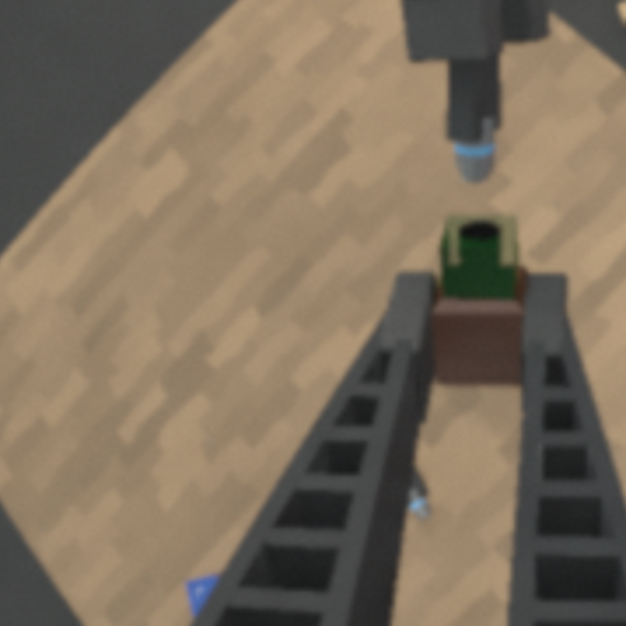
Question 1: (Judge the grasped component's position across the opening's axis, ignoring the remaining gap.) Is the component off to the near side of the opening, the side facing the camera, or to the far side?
far
